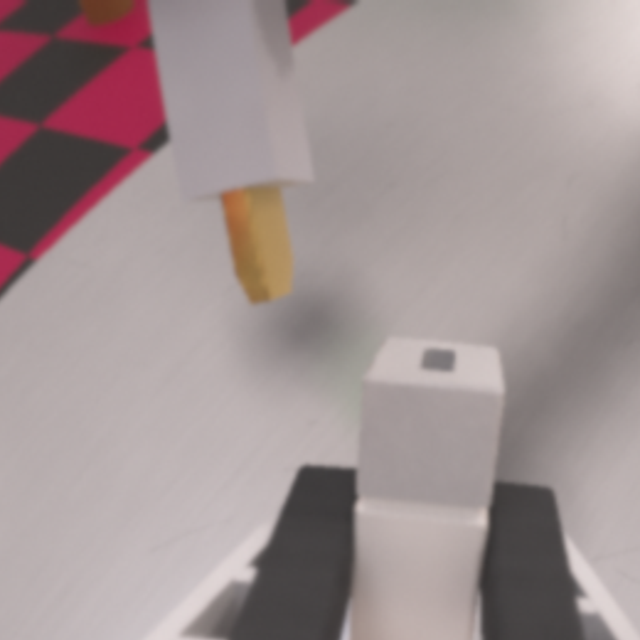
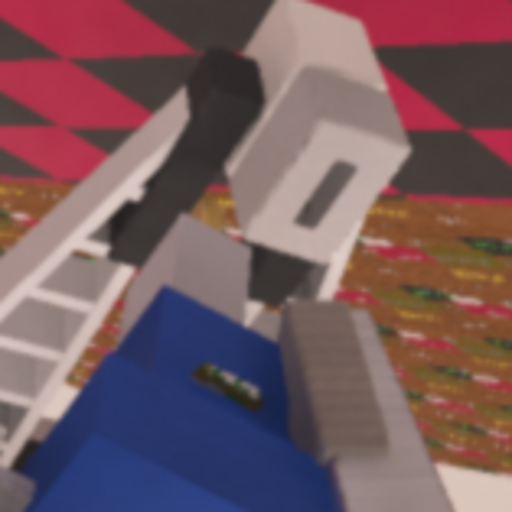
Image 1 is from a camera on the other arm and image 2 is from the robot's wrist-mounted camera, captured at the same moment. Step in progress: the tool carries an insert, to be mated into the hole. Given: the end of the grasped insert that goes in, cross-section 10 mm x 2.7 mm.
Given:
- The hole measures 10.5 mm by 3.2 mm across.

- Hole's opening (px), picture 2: (325, 195)
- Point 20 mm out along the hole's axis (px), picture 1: (458, 152)
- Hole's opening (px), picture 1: (438, 359)
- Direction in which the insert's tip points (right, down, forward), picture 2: [0.21, -0.54, 0.82]
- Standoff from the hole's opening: 5.5 mm
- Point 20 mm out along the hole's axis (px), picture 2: (360, 309)
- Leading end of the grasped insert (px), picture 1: (271, 298)

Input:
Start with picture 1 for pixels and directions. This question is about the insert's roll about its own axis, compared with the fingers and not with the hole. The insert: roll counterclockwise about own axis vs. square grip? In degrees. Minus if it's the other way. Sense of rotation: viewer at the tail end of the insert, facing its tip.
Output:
-25

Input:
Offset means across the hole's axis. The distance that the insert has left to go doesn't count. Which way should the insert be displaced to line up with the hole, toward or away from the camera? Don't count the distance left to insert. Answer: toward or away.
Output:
away

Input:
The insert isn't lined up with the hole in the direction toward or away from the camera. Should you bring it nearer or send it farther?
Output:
Farther

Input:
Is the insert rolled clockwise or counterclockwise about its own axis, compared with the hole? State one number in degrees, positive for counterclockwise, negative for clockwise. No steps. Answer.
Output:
-3
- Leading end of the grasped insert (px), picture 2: (194, 220)

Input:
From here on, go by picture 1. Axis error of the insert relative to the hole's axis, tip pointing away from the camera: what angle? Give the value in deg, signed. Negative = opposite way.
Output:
-3
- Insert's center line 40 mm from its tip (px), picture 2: (163, 445)
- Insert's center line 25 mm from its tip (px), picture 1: (225, 34)
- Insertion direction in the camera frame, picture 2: [0.00, -0.64, 0.77]
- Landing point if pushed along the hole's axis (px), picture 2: (188, 190)

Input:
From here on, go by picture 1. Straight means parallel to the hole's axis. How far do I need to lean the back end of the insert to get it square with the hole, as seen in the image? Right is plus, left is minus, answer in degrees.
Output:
13°

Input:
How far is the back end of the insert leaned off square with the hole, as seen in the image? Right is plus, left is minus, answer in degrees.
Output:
-13°
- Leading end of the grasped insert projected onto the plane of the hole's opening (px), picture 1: (269, 357)
